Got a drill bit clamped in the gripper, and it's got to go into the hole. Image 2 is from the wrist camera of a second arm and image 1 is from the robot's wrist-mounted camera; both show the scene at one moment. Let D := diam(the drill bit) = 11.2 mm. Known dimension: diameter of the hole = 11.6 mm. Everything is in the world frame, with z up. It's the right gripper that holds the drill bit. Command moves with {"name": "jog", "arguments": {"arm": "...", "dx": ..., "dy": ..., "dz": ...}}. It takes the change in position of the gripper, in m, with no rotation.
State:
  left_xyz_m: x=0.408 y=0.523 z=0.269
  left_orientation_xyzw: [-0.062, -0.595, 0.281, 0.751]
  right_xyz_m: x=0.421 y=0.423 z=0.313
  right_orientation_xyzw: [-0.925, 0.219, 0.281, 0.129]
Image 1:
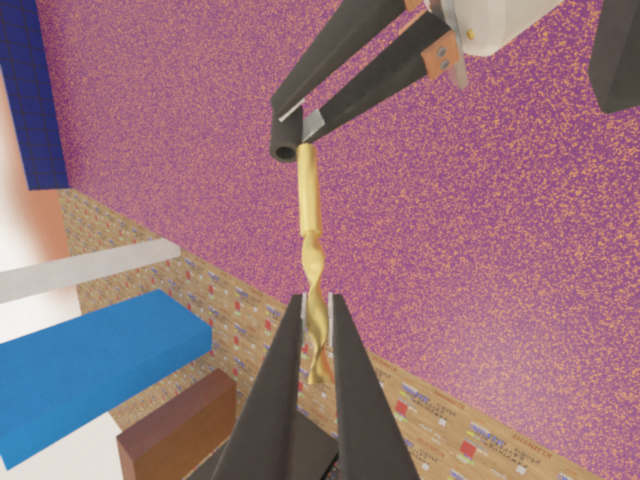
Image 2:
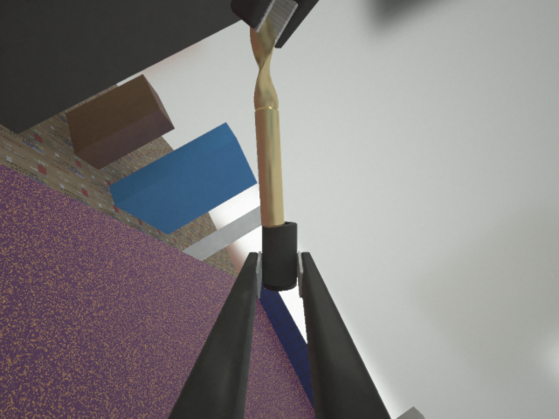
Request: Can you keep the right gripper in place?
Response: {"name": "jog", "arguments": {"arm": "right", "dx": 0.000, "dy": 0.000, "dz": 0.000}}
